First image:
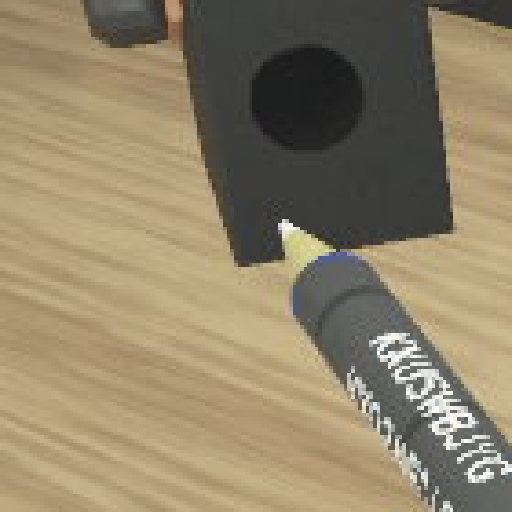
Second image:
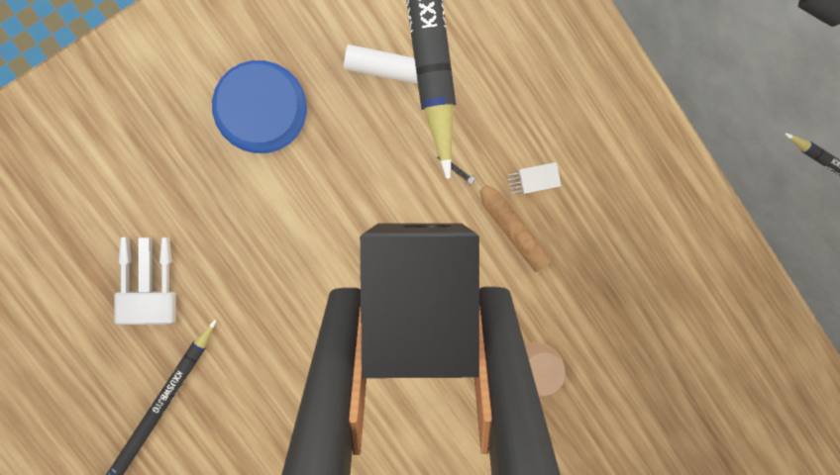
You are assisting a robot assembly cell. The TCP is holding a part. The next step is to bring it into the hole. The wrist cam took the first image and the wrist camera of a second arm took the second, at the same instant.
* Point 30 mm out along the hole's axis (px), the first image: (366,241)
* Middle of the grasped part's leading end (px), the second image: (448,178)
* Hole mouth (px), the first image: (307,99)

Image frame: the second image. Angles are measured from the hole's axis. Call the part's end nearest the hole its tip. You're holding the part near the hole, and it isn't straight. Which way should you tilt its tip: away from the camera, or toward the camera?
toward

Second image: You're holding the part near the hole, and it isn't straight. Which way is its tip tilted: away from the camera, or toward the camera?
away
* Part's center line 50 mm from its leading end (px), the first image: (472,480)
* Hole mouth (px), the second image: (427,226)
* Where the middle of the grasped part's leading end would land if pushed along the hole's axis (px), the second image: (448,224)
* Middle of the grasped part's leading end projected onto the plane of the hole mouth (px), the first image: (266,177)
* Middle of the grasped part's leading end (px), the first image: (283,225)
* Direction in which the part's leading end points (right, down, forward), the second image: [0.14, 0.99, 0.10]

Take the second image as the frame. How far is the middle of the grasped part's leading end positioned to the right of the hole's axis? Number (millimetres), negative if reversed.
+5

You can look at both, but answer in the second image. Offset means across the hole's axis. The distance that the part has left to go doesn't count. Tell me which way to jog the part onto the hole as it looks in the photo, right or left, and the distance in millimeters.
Left, 5 millimeters

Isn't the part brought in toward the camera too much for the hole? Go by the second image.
No

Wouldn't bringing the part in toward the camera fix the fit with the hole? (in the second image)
Yes

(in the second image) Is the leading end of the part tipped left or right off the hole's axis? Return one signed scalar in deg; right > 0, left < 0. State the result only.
+7.6
